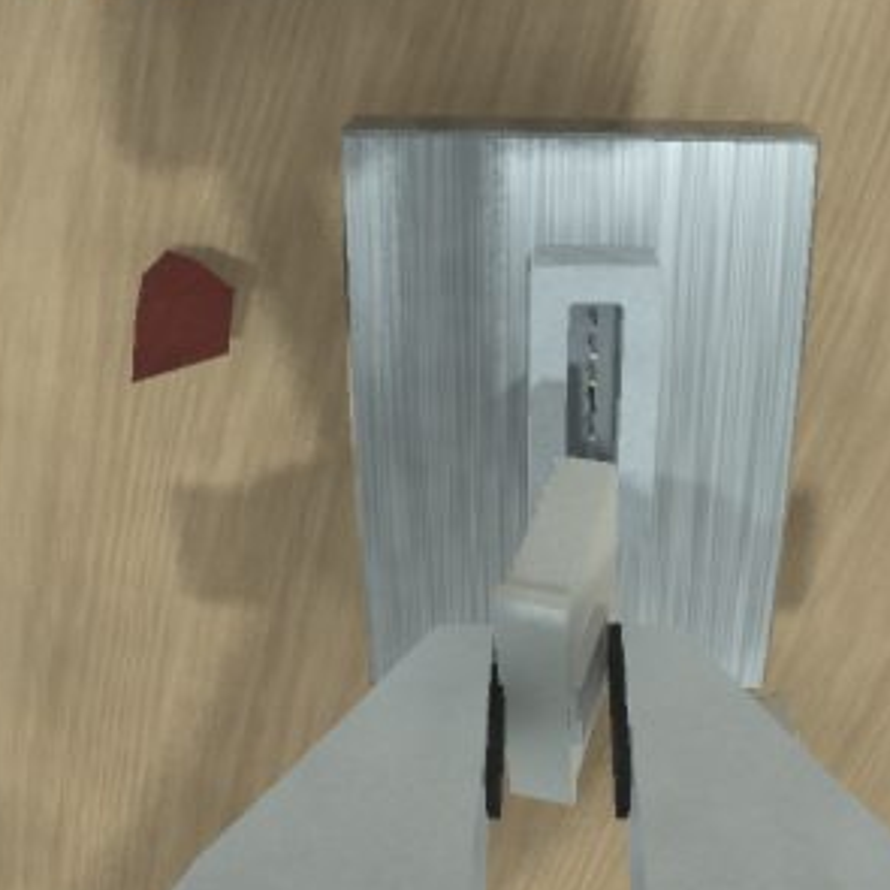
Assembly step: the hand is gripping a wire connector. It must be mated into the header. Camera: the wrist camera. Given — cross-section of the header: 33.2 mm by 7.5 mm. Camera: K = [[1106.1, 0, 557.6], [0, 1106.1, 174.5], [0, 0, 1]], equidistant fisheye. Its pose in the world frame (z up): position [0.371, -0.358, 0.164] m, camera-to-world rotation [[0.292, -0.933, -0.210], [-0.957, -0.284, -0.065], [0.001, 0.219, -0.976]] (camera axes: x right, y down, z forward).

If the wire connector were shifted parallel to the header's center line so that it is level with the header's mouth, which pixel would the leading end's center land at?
[583, 452]

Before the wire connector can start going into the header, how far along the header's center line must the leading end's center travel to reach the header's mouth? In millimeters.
28.7 mm

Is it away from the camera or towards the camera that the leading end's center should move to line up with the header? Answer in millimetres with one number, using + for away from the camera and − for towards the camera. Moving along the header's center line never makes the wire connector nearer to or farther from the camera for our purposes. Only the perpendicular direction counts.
-5.8

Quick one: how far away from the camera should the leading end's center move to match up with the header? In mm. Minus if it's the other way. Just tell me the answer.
-5.8

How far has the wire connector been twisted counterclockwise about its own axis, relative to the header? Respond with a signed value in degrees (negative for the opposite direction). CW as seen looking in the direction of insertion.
1

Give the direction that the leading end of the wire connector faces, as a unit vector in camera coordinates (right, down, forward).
[0.26, -0.41, 0.87]

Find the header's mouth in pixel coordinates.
[593, 415]

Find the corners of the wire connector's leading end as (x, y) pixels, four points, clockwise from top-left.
[558, 453], [617, 461], [616, 654], [565, 645]

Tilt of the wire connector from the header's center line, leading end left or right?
Right

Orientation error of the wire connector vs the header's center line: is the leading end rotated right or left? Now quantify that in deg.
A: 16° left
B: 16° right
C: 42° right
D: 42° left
B

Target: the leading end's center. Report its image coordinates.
[589, 562]

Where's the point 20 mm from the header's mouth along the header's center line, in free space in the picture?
[598, 484]

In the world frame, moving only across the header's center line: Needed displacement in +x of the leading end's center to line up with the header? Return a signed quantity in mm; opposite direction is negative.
5.9

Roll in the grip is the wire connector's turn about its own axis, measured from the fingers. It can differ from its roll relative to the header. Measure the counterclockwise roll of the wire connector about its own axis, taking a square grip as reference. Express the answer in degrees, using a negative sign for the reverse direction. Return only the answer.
2

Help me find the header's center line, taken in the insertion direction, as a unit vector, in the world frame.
[0.00, 0.00, -1.00]

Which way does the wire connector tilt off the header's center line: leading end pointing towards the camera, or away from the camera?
Towards

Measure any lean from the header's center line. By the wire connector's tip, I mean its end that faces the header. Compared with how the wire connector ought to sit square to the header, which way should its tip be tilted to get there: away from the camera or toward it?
Away from the camera

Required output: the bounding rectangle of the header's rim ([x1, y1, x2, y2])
[563, 303, 624, 518]

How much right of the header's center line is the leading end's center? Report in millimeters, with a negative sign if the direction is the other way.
-1.6
